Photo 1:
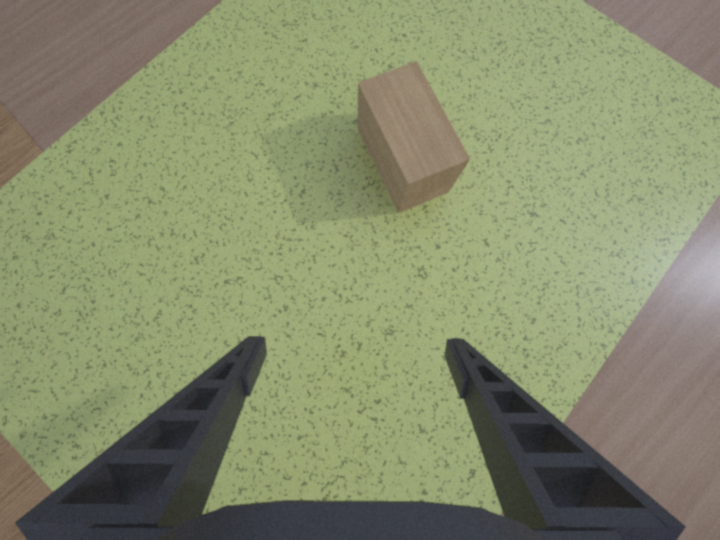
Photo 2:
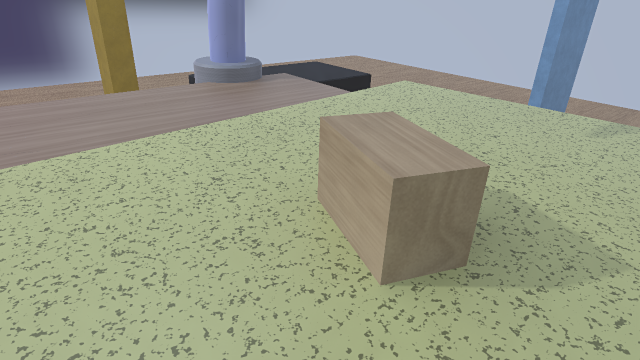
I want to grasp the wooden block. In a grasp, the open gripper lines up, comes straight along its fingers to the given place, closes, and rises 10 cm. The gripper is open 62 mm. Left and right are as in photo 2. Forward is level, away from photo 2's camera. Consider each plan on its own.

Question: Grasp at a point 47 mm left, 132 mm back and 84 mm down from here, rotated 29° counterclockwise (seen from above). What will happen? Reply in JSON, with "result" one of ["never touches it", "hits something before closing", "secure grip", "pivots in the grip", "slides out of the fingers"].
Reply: {"result": "secure grip"}

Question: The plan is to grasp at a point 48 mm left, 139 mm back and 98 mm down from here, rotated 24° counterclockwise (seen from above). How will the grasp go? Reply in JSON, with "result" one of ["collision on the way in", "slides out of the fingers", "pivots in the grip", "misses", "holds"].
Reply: {"result": "holds"}

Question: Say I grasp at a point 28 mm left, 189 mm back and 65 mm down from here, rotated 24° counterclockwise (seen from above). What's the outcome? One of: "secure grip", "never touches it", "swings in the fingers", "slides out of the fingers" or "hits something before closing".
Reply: never touches it

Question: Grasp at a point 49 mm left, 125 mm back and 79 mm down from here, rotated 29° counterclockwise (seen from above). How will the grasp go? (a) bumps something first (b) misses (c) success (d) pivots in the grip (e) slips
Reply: c

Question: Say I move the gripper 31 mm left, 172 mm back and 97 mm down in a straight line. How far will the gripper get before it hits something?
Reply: About 140 mm

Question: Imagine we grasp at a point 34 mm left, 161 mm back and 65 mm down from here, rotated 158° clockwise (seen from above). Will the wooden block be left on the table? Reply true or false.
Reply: true

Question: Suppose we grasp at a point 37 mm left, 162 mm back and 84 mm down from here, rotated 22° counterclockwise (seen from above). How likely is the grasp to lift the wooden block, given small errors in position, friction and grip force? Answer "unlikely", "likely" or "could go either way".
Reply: likely

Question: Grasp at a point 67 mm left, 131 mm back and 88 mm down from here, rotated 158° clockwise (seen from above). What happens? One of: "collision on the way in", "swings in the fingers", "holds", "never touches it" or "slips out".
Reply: collision on the way in

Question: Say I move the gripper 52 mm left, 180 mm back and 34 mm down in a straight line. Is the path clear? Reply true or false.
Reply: true

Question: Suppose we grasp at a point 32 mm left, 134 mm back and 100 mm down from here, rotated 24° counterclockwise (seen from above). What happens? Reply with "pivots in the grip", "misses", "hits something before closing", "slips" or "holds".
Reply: hits something before closing

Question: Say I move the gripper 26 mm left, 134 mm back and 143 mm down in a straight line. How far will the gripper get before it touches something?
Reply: About 144 mm

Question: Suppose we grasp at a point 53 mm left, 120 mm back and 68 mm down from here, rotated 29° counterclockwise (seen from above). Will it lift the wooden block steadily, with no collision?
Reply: No.

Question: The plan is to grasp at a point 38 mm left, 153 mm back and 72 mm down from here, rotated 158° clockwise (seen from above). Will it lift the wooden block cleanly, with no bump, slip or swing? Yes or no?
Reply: Yes

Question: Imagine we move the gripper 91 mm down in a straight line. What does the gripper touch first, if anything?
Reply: Nothing

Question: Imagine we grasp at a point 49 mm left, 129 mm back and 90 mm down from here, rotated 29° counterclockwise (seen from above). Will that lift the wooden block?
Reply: Yes
